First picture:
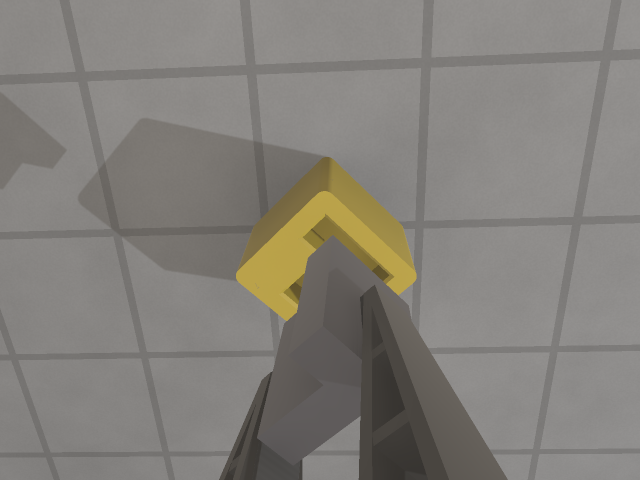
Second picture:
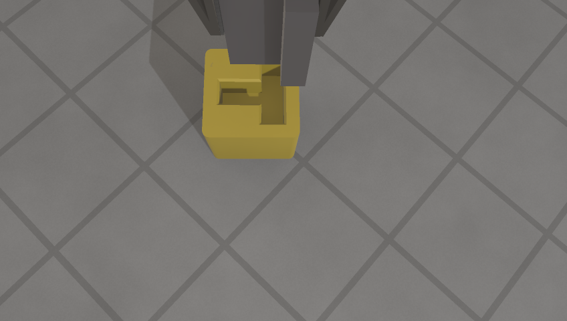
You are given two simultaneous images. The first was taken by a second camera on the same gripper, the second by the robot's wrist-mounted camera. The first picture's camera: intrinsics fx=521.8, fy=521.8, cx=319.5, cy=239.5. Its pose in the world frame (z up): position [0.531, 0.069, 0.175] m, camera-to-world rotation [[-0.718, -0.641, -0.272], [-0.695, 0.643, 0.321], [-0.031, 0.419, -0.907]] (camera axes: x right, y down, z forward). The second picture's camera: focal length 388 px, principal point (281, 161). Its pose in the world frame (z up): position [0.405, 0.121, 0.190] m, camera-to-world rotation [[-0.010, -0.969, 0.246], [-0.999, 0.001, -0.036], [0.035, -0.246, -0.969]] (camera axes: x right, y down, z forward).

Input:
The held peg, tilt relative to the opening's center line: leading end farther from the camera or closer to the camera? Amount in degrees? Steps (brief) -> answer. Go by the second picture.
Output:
Leading end at (267, 53)
20 mm back along its center line: (267, 19)
If it were straight, that would be at (267, 21)
The difference has a component of 2.4 px farther from the camera
At about 2.68 px/mm, that's 2.4 / 2.68 = 0.9 mm
Its tail end leans asin(0.9 / 20) = 3° that way, so its leading end points closer to the camera
Answer: closer, 3 degrees

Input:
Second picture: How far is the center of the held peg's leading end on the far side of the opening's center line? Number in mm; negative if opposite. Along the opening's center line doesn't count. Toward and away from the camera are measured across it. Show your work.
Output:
The second picture: leading end at (267, 53), opening at (251, 91)
The first picture: leading end at (333, 303), opening at (325, 276)
Let g be the gap along the axis, d the offset away from the second picture's camera, and s the offset to the right in the second picture
s ≈ 7.2 mm
In the second picture it looks 13.9 mm out along the axis: 0.41 g + 0.91 d - 0.04 s = 13.9
In the first picture it looks 7.0 mm out along the axis: 0.48 g - 0.56 d - 0.68 s = 7.0
Solving: g = 28.2 mm, d = 2.9 mm
Answer: 2.9

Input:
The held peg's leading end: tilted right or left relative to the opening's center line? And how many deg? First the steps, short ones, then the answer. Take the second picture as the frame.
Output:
Leading end at (267, 53)
20 mm back along its center line: (267, 19)
If it were straight, that would be at (267, 21)
The difference has a component of 0.0 px left
At about 3.05 px/mm, that's 0.0 / 3.05 = 0.0 mm
Its tail end leans asin(0.0 / 20) = 0° that way
Answer: 0 degrees

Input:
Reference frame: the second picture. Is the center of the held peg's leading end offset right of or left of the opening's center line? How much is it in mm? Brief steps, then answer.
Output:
Leading end at (267, 53), opening at (251, 91)
Gap along the axis ≈ 27.9 mm
Pushed straight in, it lands at (267, 85)
Its miss has a component of 16.1 px right
Scale that way ≈ 2.24 px/mm
Offset = 16.1 / 2.24 = 7.2 mm
Answer: right, 7.2 mm
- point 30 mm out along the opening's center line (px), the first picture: (323, 331)
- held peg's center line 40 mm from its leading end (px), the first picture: (324, 409)
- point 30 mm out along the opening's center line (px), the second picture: (248, 57)
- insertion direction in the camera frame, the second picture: [-0.04, 0.25, 0.97]
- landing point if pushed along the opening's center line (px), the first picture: (334, 256)
